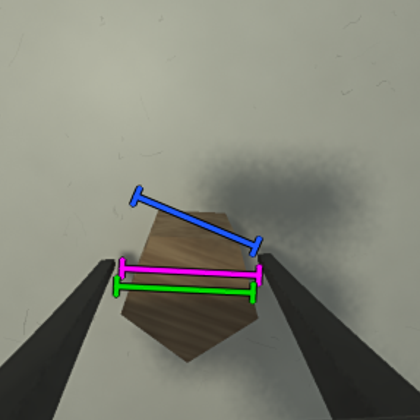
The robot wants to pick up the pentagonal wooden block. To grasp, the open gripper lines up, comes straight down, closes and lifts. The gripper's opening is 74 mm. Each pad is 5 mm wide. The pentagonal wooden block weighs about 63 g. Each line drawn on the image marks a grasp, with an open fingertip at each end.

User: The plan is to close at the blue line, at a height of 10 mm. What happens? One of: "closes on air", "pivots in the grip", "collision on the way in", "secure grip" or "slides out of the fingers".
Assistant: slides out of the fingers
